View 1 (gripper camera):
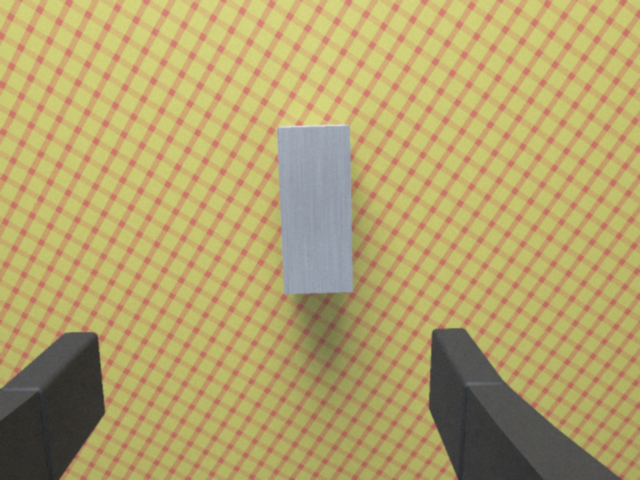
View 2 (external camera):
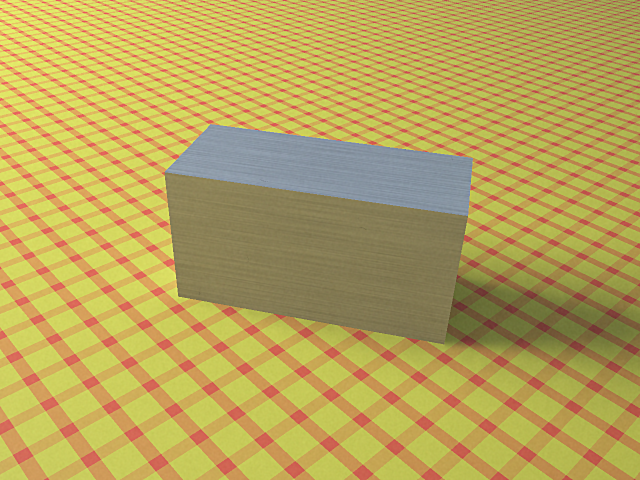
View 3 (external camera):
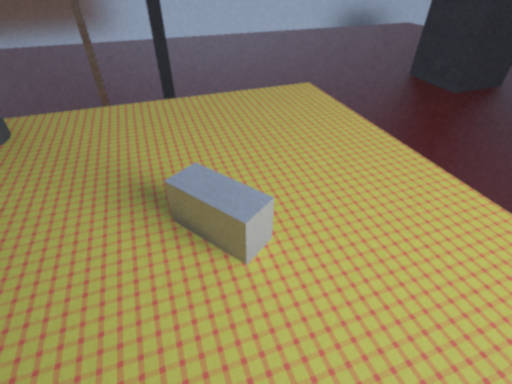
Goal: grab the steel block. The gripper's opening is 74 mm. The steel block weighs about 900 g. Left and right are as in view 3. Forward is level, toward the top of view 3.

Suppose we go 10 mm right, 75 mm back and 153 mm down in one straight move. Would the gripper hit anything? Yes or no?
Yes
